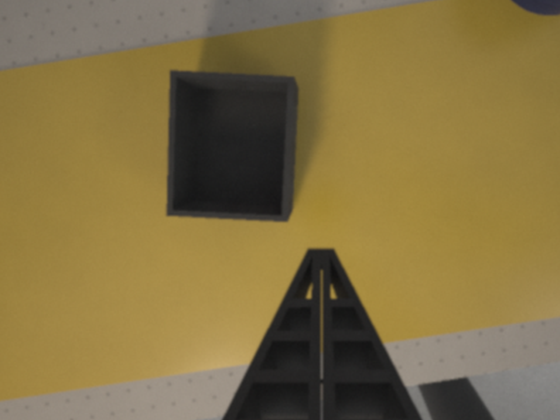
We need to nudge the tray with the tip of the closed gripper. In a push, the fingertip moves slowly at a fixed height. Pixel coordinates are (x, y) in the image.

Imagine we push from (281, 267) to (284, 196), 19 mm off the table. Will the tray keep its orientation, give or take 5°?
No.
